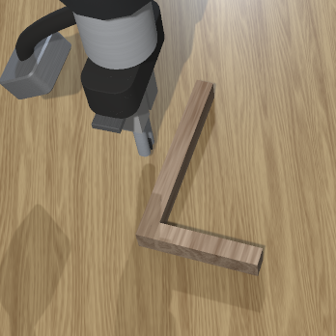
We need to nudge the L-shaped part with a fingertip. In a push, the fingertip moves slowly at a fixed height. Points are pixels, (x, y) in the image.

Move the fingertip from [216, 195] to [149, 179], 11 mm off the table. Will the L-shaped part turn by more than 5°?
No
